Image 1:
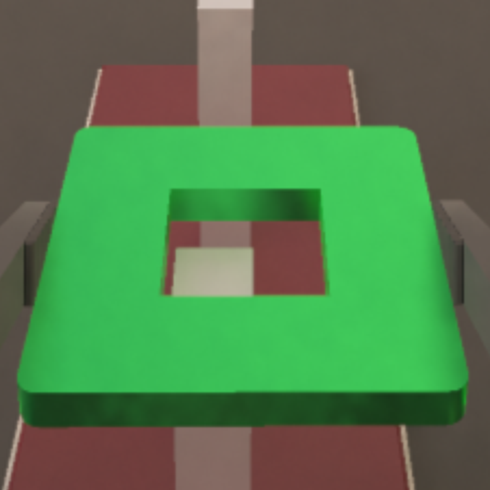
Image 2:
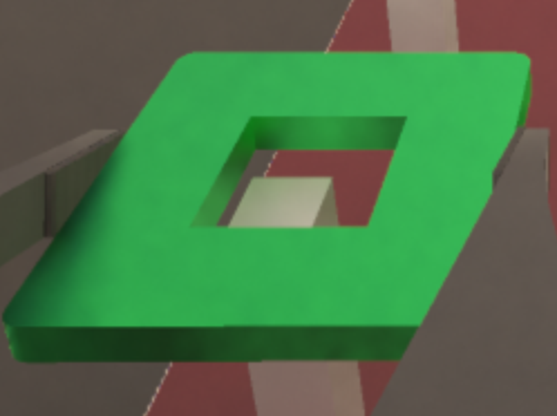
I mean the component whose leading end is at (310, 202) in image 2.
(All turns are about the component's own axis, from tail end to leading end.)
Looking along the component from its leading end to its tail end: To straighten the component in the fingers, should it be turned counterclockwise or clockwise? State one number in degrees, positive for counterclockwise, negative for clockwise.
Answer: 0

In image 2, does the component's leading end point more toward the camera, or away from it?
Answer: away

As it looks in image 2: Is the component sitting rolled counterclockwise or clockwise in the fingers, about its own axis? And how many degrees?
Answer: 0°
